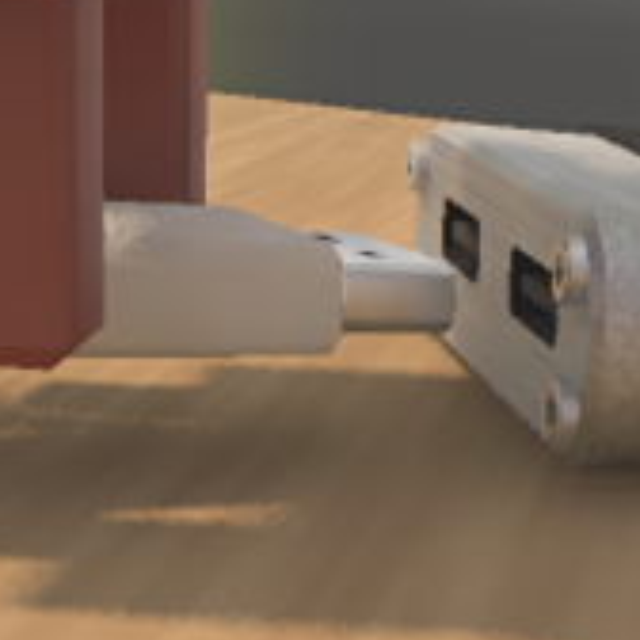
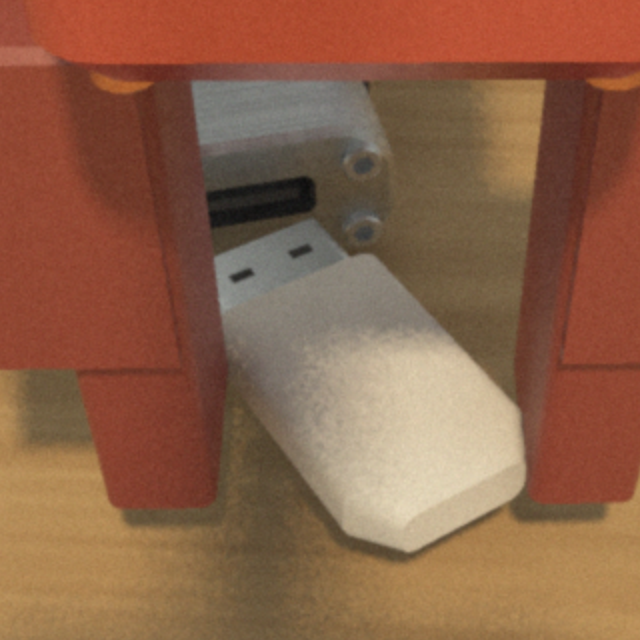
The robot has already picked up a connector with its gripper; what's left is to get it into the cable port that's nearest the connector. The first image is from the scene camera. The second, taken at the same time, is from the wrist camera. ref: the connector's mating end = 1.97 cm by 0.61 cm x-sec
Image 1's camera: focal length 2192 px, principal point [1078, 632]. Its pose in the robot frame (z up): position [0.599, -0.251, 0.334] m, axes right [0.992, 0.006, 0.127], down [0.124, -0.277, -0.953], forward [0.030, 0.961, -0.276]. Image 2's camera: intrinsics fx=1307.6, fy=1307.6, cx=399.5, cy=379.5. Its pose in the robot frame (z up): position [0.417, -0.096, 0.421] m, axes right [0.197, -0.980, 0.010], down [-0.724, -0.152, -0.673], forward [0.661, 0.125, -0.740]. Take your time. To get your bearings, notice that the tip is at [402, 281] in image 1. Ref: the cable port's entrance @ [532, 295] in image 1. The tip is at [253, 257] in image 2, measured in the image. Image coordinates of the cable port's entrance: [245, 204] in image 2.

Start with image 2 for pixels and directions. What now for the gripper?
Swing the connector's rear end 17.9 degrees left, pivoting on its tip. Shift the connector 1 mm right and 1 mm to the far side. Then guide it straight in.

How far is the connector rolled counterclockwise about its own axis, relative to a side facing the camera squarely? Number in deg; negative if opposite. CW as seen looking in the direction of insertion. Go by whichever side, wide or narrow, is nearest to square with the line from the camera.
-25.2
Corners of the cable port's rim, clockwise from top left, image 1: [511, 242], [560, 277], [555, 353], [507, 312]
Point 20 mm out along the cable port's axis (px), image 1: [305, 282]
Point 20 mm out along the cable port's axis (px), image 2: [272, 301]
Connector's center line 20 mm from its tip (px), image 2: [330, 348]
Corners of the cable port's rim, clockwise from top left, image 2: [169, 197], [315, 174], [317, 211], [175, 234]
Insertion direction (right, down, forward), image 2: [-0.26, -0.72, 0.65]
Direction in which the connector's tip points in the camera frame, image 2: [-0.54, -0.62, 0.57]
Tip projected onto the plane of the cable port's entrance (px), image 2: [238, 203]
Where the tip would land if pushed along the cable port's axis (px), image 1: [530, 289]
